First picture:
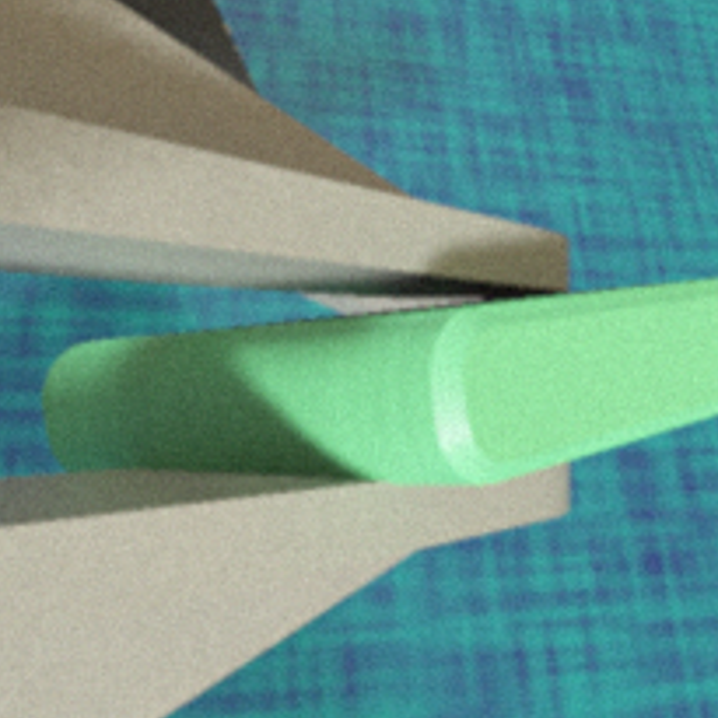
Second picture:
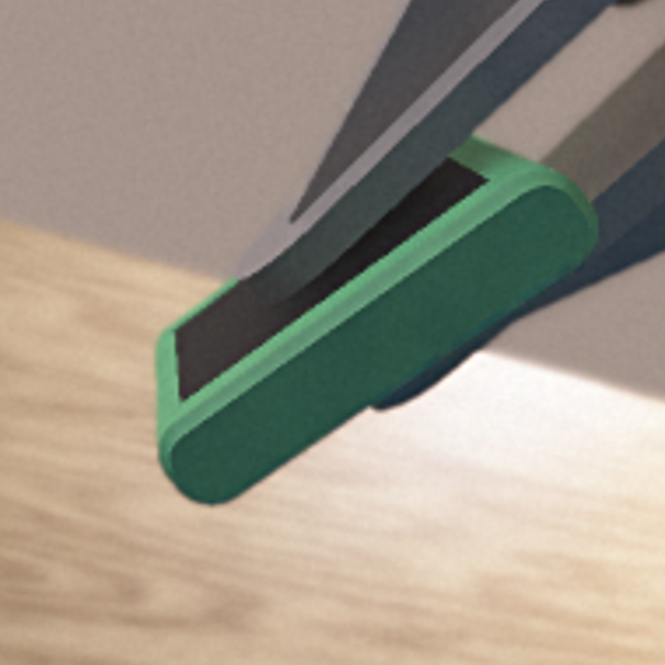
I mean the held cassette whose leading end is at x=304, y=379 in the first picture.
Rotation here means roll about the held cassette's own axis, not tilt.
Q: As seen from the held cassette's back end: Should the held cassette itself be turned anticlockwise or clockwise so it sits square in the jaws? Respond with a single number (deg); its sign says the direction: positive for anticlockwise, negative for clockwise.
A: -7
